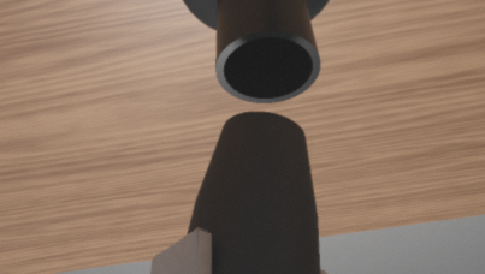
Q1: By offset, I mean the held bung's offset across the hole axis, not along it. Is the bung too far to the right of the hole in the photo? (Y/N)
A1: N
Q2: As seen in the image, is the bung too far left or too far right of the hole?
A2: Too far left
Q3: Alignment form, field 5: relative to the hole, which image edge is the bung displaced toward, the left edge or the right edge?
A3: Left edge
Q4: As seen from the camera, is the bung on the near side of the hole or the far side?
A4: near
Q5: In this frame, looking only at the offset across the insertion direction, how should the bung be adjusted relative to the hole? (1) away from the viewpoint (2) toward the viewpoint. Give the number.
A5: 1
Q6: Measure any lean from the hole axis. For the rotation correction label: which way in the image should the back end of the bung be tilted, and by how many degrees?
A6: Right, 10°
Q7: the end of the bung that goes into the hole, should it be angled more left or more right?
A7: left
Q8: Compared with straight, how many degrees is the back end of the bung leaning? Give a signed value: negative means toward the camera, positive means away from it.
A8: +2°
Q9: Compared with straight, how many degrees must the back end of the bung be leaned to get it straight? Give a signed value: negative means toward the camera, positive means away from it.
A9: -2°
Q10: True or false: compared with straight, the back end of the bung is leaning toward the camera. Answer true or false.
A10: false
